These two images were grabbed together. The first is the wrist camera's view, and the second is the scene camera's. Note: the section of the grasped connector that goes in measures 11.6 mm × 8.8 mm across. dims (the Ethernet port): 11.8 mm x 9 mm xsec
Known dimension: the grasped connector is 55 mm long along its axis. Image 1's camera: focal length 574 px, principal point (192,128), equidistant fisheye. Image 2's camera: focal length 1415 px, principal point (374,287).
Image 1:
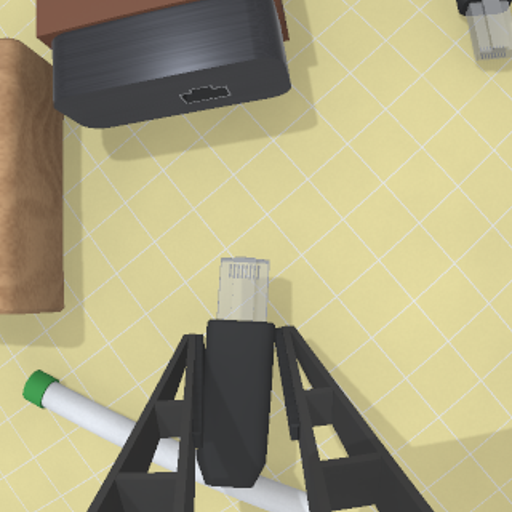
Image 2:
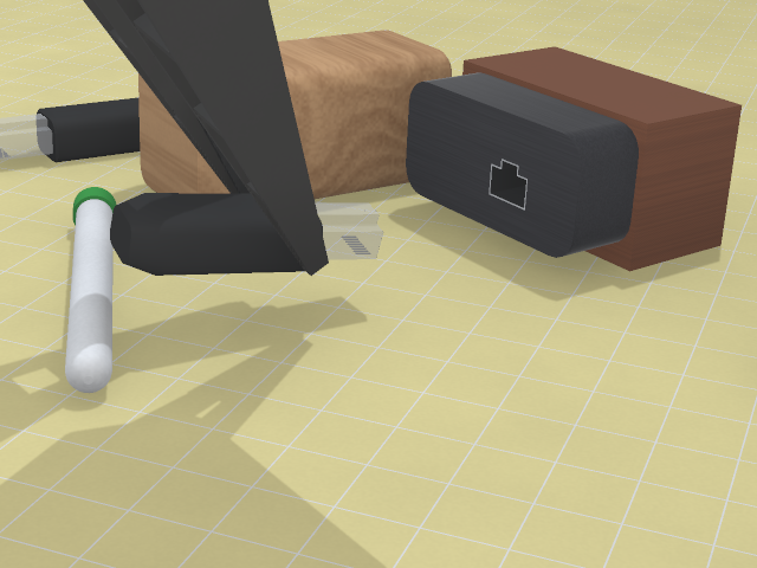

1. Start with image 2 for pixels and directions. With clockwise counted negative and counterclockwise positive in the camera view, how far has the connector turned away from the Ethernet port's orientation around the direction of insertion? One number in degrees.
-11°
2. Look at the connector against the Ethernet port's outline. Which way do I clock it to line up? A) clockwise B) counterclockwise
B
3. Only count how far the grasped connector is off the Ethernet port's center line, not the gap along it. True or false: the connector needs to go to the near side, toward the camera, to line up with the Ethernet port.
False
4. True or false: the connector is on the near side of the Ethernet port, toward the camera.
True
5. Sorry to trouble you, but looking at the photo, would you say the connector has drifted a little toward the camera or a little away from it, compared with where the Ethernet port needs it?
toward
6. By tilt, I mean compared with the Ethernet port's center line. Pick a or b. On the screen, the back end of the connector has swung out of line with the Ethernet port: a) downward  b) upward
b
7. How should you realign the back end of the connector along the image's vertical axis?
Tilt it down
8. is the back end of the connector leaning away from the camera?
yes
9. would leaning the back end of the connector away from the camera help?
no
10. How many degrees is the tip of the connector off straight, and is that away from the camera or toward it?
5°, toward the camera
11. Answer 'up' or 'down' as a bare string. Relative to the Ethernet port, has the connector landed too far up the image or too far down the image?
down
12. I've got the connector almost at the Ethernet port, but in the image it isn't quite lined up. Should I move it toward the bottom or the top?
top
